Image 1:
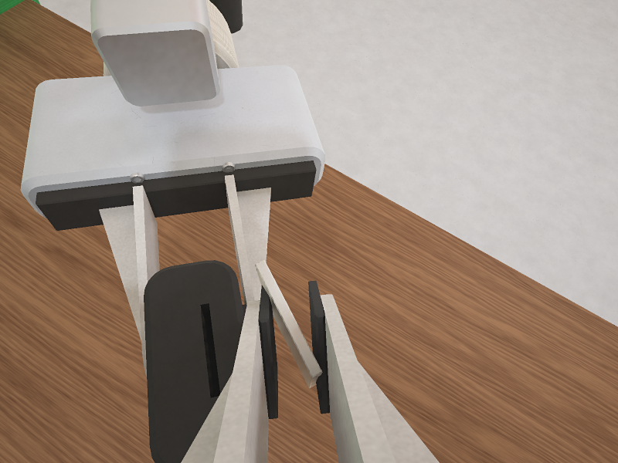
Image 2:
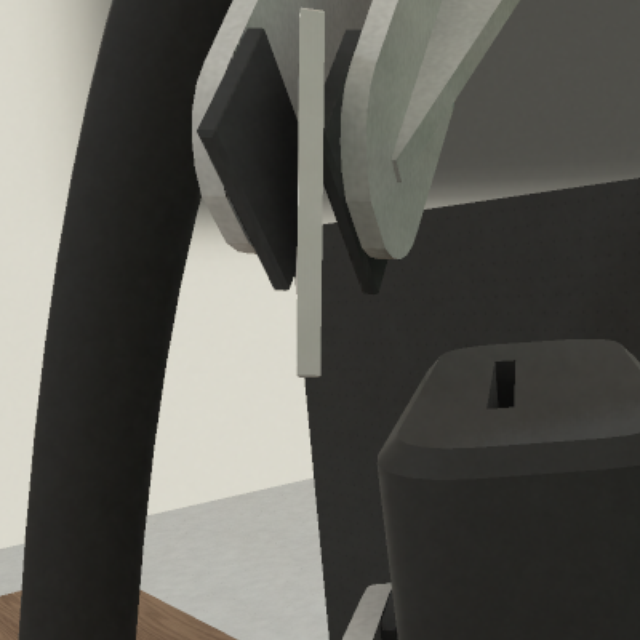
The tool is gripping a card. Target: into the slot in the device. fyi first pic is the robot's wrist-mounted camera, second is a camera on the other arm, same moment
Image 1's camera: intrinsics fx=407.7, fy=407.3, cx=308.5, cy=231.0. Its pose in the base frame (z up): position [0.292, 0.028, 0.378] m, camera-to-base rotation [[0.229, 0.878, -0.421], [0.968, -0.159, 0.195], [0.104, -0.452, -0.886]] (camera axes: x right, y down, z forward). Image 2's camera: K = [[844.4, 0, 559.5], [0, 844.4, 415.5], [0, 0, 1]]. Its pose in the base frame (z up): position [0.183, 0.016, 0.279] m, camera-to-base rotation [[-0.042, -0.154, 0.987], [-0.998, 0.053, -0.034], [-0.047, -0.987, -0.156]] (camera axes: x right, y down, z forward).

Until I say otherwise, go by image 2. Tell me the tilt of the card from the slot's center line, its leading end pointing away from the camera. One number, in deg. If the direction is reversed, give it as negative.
-5

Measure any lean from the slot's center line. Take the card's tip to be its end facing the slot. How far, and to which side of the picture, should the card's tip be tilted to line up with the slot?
7° to the right

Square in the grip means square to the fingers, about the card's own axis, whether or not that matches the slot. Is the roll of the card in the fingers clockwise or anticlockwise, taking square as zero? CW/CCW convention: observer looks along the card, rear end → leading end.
anticlockwise

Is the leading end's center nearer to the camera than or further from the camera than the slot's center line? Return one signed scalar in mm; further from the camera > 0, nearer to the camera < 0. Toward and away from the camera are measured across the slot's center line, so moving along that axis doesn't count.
7

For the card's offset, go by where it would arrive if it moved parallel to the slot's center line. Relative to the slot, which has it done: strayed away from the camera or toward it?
away

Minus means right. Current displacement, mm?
20 mm

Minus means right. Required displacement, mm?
-20 mm

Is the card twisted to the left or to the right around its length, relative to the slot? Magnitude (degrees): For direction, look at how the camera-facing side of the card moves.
15° right
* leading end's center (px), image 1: (290, 342)
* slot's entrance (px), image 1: (209, 347)
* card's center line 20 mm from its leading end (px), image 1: (288, 327)
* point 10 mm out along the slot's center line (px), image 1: (205, 335)
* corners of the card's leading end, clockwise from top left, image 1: (267, 304), (274, 300), (316, 384), (309, 388)
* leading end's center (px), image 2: (306, 366)
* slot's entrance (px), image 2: (503, 381)
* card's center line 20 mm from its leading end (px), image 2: (308, 170)
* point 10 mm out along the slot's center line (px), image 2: (495, 282)
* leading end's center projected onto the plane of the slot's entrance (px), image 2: (309, 388)
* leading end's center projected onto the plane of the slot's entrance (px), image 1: (290, 345)

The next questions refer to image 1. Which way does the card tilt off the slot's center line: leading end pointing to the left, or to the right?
right
